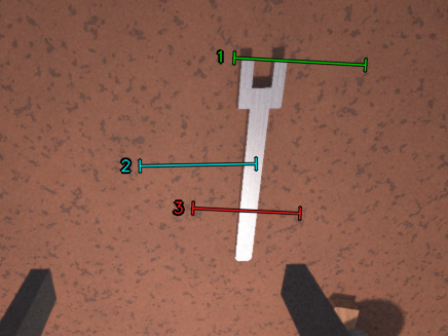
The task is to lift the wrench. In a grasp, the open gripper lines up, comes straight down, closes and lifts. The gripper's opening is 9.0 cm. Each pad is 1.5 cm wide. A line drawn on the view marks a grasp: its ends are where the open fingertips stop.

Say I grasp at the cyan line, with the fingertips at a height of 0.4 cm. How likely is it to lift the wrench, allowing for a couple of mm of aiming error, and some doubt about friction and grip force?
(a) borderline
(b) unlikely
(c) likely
b
